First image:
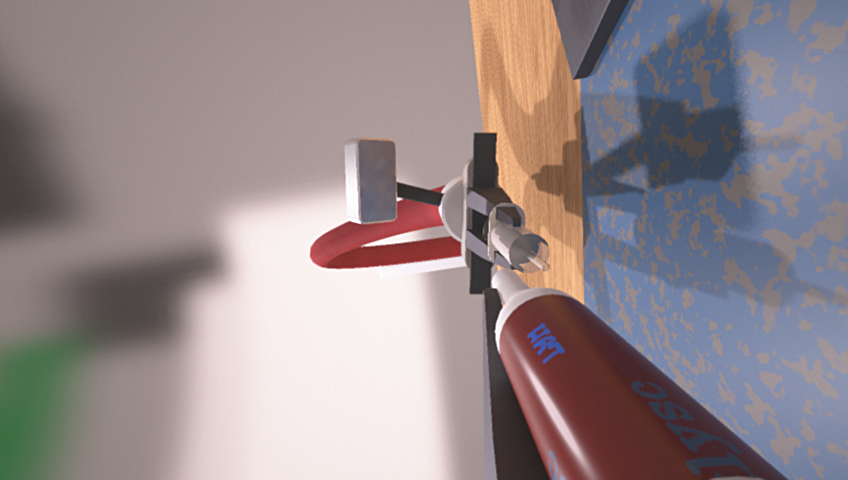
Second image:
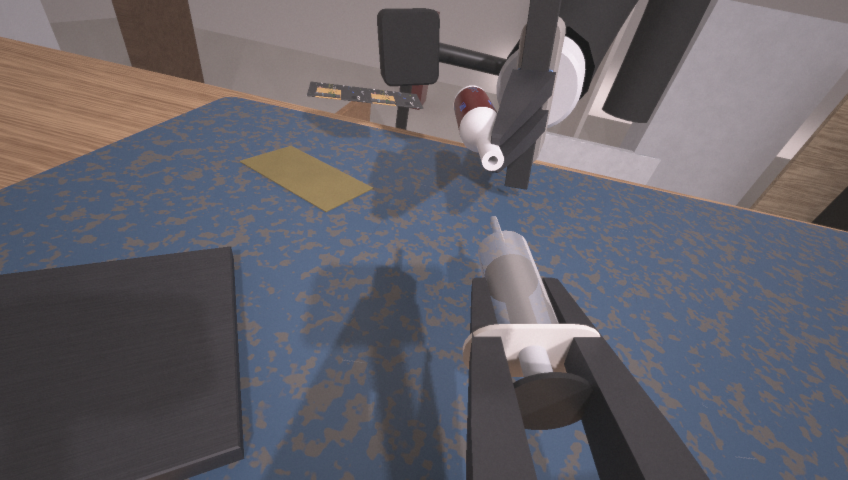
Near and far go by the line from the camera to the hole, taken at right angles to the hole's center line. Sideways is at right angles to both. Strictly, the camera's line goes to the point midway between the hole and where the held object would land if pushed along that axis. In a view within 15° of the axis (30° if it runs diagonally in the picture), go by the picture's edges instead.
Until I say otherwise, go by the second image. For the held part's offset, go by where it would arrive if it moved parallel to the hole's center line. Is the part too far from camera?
Yes

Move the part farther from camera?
No

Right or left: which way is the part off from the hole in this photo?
It's off to the left.
